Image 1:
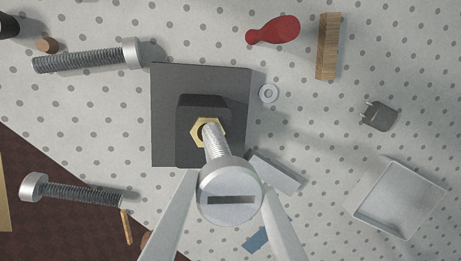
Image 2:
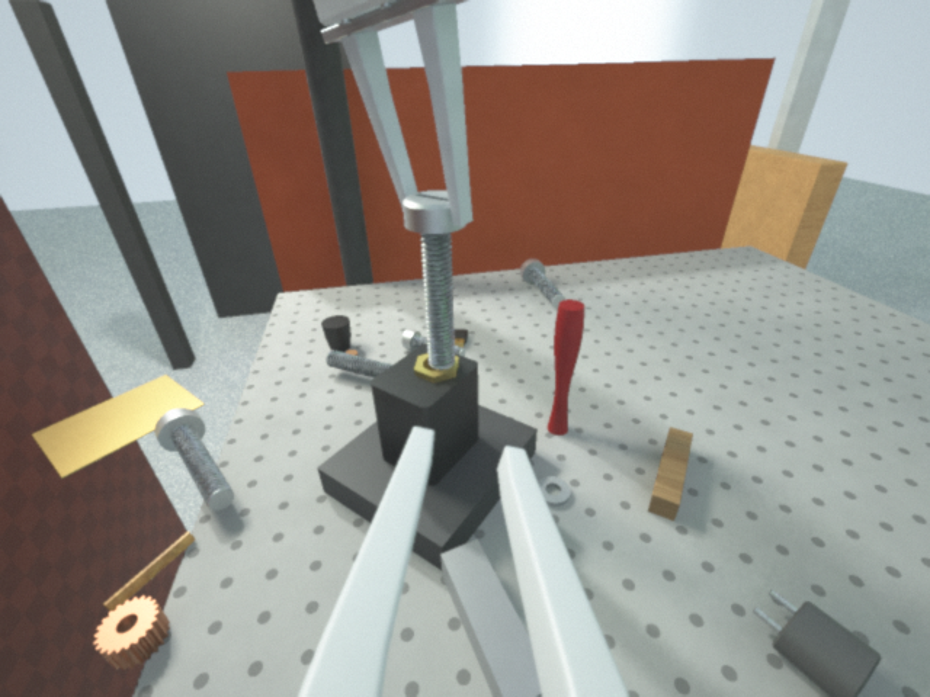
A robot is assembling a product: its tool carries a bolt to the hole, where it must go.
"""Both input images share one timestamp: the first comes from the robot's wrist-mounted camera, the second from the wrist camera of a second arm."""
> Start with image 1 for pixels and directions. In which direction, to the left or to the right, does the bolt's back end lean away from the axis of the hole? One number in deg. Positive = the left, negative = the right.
-1
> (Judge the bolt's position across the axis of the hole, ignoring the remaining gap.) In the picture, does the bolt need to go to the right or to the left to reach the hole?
It needs to go to the left.
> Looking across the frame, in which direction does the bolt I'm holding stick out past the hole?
To the right.
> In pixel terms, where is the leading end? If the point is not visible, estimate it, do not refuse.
(211, 131)
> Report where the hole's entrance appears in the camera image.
(207, 133)
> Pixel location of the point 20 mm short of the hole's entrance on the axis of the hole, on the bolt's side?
(209, 139)
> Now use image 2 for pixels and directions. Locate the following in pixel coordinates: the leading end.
(442, 362)
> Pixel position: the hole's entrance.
(436, 363)
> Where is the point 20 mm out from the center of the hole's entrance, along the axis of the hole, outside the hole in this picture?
(435, 340)
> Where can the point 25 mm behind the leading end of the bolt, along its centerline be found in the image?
(440, 334)
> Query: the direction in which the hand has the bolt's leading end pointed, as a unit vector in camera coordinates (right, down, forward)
[0.01, 0.84, 0.54]
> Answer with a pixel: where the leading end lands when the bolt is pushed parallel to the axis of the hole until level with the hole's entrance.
(442, 363)
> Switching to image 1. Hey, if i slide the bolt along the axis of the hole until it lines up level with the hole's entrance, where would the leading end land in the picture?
(211, 131)
